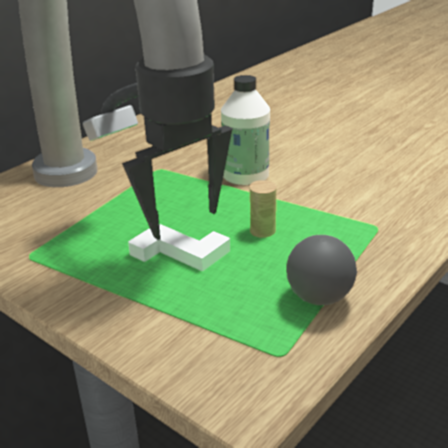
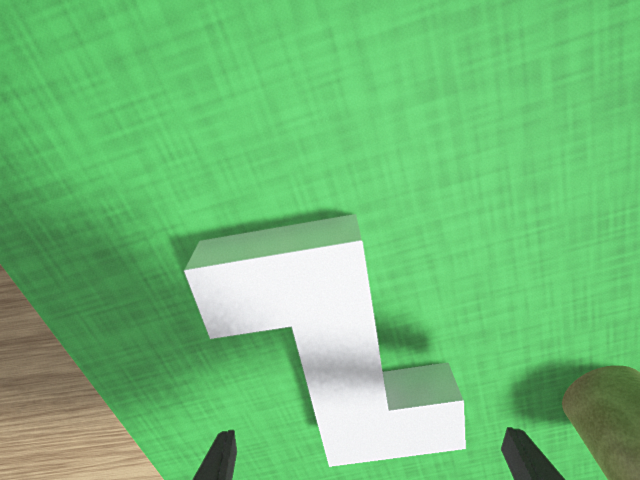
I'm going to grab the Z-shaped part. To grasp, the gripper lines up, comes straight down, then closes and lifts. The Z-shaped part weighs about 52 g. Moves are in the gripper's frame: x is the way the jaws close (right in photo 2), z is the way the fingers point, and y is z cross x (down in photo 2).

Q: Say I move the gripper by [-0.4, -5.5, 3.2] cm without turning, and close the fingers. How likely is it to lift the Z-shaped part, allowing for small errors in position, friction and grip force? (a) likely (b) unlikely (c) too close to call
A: b

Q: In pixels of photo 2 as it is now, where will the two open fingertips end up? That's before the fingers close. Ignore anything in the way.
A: [224, 210] and [483, 209]
